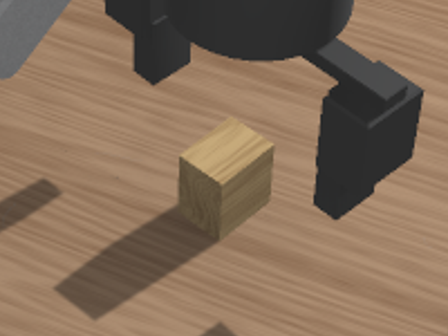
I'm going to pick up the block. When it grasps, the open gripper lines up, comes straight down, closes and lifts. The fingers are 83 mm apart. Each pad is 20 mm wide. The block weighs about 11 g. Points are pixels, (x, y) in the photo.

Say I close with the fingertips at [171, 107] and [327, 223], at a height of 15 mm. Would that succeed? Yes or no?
Yes
